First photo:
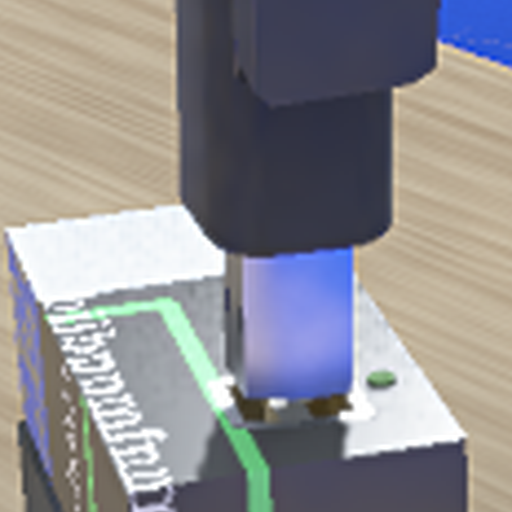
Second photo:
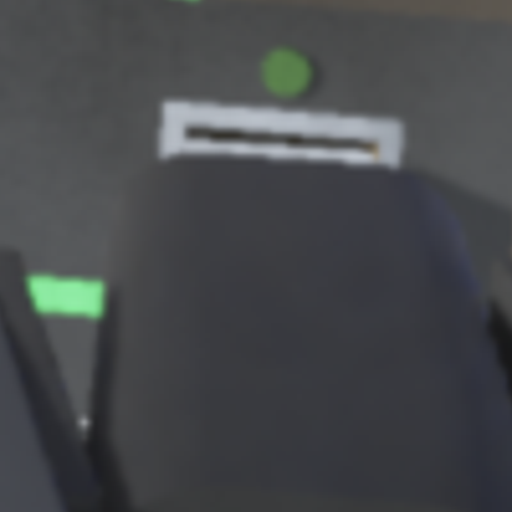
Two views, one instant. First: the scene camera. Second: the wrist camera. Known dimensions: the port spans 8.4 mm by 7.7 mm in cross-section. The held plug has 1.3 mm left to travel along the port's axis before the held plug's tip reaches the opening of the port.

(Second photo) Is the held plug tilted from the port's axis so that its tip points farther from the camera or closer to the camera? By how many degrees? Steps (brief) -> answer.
Tip at (273, 226)
30 mm back along its center line: (293, 458)
If it were straight, that would be at (294, 494)
The difference has a component of 35.7 px closer to the camera
At about 27.43 px/mm, that's 35.7 / 27.43 = 1.3 mm
Its back end leans asin(1.3 / 30) = 2° that way, so its tip points farther from the camera
Final answer: 2° farther
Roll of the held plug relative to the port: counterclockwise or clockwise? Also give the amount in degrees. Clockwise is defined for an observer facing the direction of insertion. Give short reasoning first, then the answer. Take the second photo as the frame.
Across its tip, its midline runs from (180, 219) to (367, 233)
Matched to the port, that would run from (180, 217) to (366, 235)
So it's rolled about 1° counterclockwise
Final answer: 1° counterclockwise
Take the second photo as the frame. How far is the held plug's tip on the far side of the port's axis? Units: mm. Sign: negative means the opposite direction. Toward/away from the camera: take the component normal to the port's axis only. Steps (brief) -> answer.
The second photo: tip at (273, 226), port at (274, 216)
The first photo: tip at (286, 378), port at (288, 395)
Let g be the gap along the axis, d the offset away from the second photo's camera, and s the offset to the right in the second photo
s ≈ -0.1 mm
In the second photo it looks 0.5 mm out along the axis: 0.3 g + 0.95 d = 0.5
In the first photo it looks 1.2 mm out along the axis: 0.9 g - 0.16 d - 0.41 s = 1.2
Solving: g = 1.3 mm, d = 0.1 mm
Final answer: 0.1
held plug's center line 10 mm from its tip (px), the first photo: (285, 244)
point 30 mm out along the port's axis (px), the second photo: (296, 478)
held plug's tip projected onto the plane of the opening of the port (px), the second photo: (272, 217)
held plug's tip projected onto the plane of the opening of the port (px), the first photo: (287, 395)
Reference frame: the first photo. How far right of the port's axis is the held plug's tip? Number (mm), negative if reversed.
-0.1
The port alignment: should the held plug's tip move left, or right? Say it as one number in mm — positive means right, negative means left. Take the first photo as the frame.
0.1
